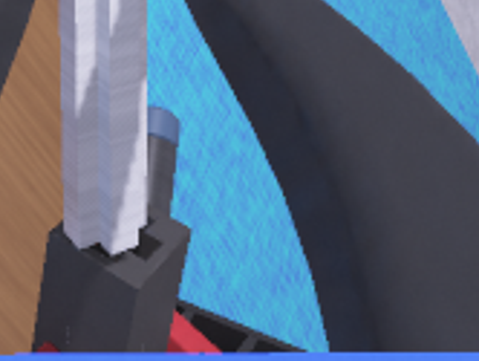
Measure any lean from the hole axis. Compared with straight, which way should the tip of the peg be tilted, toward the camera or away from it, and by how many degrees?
Away from the camera, 5°

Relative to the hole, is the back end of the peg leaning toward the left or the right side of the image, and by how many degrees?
Toward the left side, 9 degrees

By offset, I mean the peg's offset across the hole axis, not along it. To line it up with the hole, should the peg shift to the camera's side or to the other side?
the other side

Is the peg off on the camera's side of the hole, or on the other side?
the camera's side

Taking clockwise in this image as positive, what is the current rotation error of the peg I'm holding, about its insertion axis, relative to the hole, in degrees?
+27°

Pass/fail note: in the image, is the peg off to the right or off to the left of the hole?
Off to the left

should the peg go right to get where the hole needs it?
yes
